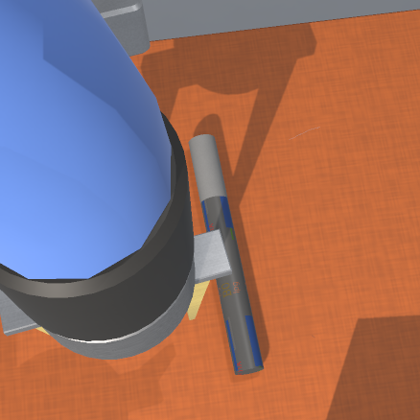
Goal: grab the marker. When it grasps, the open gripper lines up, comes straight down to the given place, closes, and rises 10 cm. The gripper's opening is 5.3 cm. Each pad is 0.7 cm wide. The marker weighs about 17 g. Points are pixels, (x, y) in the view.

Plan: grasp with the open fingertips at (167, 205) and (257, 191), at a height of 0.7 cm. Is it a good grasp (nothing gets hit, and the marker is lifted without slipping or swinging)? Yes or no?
Yes
